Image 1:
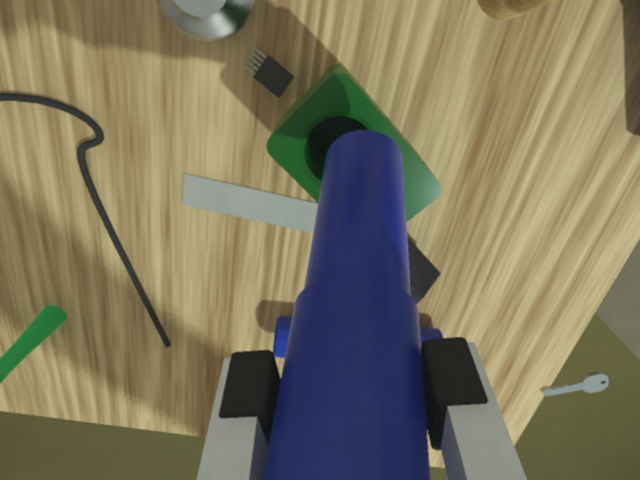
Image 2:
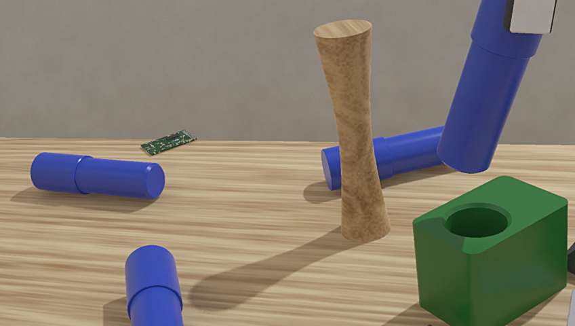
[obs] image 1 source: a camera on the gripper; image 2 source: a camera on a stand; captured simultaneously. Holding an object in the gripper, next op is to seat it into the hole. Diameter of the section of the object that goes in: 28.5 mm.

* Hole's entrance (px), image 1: (339, 153)
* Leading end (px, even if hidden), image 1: (363, 160)
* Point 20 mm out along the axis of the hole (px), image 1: (340, 166)
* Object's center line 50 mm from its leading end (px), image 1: (358, 261)
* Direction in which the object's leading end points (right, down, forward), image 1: [0.11, -0.72, 0.69]
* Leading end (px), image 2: (462, 160)
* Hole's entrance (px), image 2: (476, 219)
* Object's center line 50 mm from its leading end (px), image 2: (491, 76)
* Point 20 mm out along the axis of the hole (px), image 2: (474, 186)
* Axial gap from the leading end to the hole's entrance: 31.5 mm
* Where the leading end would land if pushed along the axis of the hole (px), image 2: (464, 212)
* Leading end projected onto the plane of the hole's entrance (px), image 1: (358, 140)

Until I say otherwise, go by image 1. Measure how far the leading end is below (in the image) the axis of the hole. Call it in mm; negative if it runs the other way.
-5.7

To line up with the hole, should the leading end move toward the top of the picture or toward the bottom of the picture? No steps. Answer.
Down

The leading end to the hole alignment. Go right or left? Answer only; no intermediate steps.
Left

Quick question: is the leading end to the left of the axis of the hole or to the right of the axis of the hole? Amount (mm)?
Right, 8.2 mm

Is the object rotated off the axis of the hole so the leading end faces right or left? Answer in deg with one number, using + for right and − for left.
5.1

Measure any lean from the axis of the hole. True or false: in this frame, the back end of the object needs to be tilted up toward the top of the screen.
True
